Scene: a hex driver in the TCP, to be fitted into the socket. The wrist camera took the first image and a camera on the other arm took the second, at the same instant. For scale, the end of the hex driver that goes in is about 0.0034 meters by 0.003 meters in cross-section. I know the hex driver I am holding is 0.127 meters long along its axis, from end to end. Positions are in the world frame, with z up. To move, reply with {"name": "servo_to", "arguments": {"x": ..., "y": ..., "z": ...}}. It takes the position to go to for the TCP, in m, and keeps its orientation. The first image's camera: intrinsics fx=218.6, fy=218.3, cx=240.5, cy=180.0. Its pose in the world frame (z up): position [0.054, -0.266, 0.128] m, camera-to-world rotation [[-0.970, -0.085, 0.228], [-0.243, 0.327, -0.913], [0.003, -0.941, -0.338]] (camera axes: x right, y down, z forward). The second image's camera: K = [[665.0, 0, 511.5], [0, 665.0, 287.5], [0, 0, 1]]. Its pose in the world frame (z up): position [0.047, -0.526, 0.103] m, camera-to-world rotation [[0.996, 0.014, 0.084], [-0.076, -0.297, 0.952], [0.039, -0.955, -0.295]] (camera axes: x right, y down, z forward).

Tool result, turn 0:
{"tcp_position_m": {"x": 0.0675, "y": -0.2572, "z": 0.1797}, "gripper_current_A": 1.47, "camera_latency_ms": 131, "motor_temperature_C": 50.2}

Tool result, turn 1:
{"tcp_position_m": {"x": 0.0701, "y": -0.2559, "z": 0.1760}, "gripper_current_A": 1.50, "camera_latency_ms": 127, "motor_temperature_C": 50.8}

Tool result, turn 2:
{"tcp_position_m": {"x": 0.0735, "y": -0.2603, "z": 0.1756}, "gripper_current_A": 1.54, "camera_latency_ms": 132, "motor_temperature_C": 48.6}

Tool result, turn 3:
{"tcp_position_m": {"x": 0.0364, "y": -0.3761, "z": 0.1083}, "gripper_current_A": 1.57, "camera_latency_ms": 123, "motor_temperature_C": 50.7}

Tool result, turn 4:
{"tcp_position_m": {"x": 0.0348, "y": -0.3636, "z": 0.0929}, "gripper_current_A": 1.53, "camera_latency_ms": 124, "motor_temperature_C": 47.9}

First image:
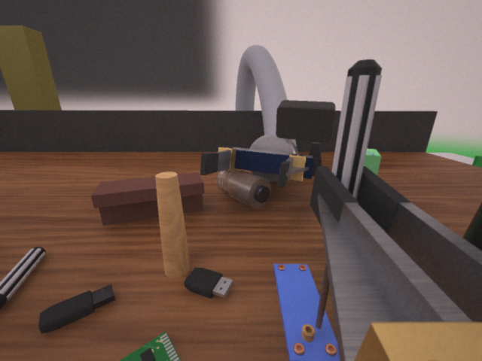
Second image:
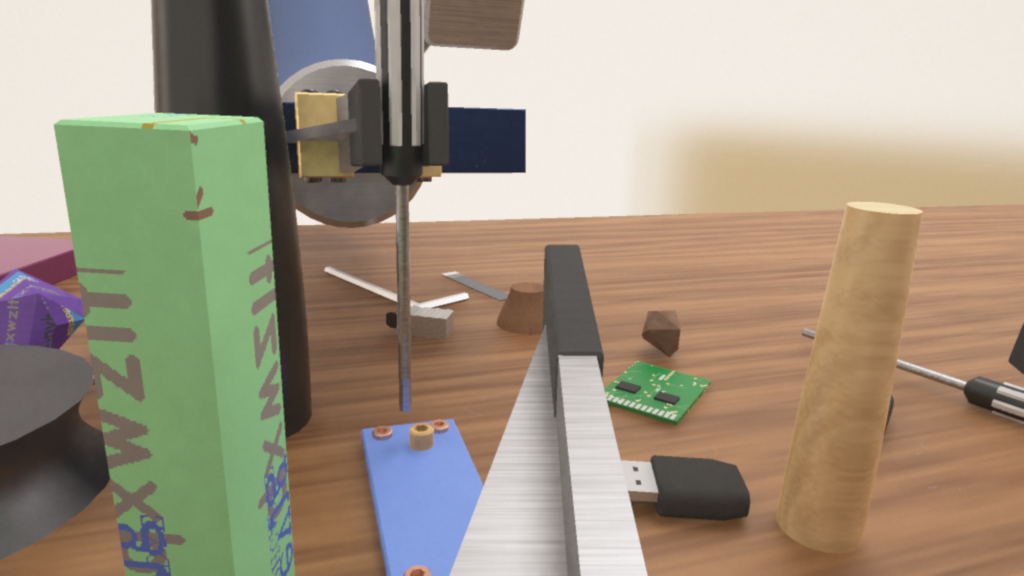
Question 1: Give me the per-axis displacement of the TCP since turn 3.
{"x": -0.0016, "y": 0.0125, "z": -0.0154}
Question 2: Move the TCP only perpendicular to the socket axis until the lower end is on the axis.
{"name": "servo_to", "arguments": {"x": 0.0393, "y": -0.3646, "z": 0.0929}}
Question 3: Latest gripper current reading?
1.53 A
